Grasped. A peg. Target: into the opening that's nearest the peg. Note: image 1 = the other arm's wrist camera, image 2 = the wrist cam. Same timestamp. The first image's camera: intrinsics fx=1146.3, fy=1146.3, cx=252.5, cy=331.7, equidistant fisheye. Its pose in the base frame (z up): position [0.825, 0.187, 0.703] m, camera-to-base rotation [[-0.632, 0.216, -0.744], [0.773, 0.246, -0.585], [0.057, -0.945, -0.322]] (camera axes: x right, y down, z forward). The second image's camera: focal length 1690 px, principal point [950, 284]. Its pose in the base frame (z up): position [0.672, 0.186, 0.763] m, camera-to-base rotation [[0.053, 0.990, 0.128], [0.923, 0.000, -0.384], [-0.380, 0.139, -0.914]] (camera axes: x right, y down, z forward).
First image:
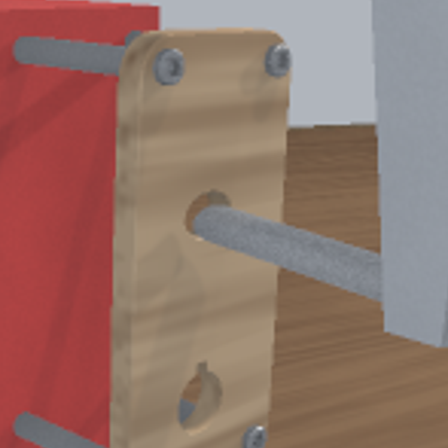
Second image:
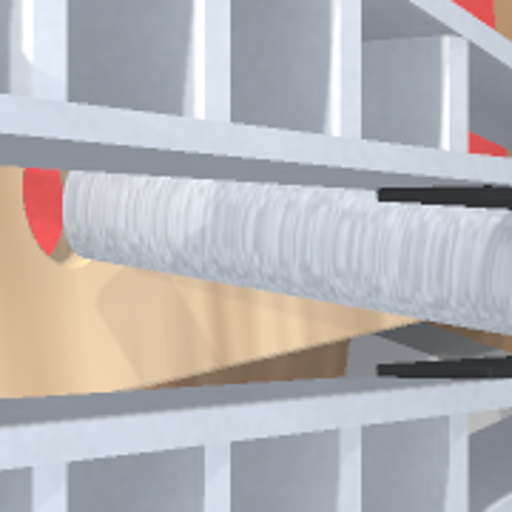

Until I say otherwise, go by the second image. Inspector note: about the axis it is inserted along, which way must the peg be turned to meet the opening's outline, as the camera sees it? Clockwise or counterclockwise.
counterclockwise
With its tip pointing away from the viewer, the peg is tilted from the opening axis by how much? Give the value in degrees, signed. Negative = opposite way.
-1
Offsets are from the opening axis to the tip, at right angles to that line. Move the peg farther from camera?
No
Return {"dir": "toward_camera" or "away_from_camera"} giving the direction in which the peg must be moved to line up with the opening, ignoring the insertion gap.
{"dir": "toward_camera"}
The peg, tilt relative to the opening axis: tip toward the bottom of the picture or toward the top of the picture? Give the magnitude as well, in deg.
Up, 8 degrees
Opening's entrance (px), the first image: [208, 215]
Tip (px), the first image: [216, 223]
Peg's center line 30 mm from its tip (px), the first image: [343, 265]
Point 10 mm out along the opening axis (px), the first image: [253, 226]
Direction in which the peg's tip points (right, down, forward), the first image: [-0.67, -0.28, 0.68]
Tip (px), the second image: [94, 200]
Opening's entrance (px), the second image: [67, 196]
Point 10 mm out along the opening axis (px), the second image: [153, 194]
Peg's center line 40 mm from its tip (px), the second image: [478, 262]
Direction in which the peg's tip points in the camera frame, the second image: [-0.92, -0.14, 0.36]
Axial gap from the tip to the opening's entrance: 2.1 mm
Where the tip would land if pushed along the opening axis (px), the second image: [77, 200]
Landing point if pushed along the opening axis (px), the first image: [207, 221]
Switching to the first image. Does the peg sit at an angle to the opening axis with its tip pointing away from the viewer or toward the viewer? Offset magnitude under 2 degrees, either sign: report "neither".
Away
